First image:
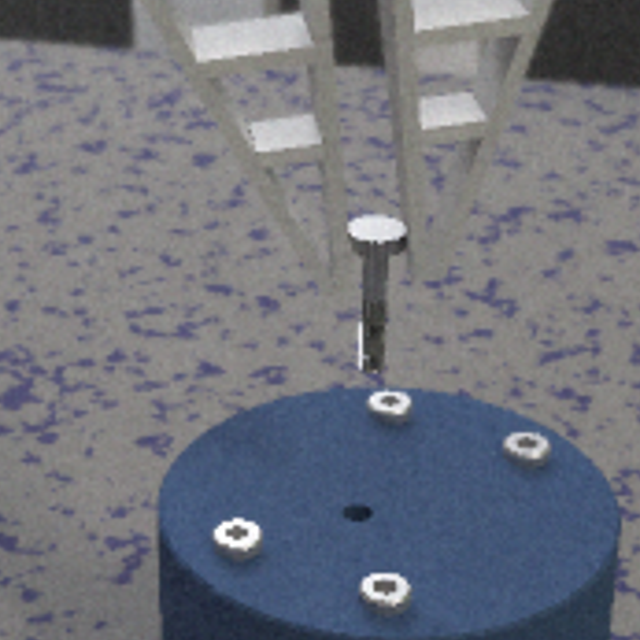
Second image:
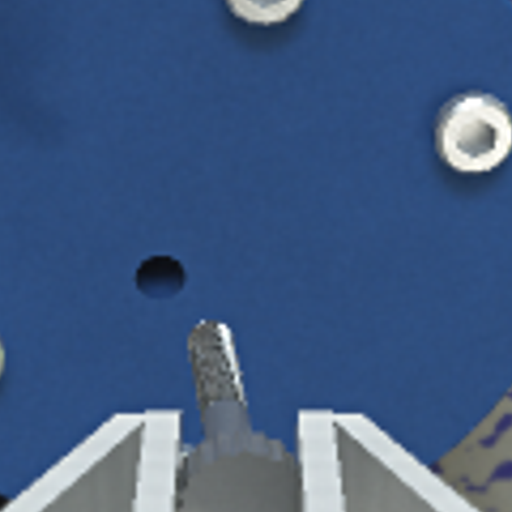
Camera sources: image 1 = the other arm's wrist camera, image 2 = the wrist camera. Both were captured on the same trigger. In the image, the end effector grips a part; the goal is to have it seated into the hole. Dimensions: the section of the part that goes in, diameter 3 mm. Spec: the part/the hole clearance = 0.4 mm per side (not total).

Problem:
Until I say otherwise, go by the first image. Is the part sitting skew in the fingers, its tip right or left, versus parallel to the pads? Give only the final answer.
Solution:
left

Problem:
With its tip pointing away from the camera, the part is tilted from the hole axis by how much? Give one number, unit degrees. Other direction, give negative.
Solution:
0

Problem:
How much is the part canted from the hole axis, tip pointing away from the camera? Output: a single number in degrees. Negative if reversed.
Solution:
0

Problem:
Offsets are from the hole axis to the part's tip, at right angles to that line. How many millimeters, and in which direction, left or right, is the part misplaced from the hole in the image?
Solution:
1.3 mm, right

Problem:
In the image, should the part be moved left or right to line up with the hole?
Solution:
Left

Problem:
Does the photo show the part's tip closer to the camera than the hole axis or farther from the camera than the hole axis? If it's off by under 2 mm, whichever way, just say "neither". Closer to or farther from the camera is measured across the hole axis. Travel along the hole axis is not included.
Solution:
farther

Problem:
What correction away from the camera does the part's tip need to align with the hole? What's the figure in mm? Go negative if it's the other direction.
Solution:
-5.0
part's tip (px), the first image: [372, 368]
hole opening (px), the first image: [357, 512]
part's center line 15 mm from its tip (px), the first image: [375, 256]
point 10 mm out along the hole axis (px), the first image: [359, 443]
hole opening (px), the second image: [160, 277]
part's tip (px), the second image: [209, 338]
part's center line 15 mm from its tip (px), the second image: [234, 467]
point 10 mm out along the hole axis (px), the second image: [170, 344]
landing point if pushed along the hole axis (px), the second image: [187, 221]
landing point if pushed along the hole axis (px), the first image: [368, 491]
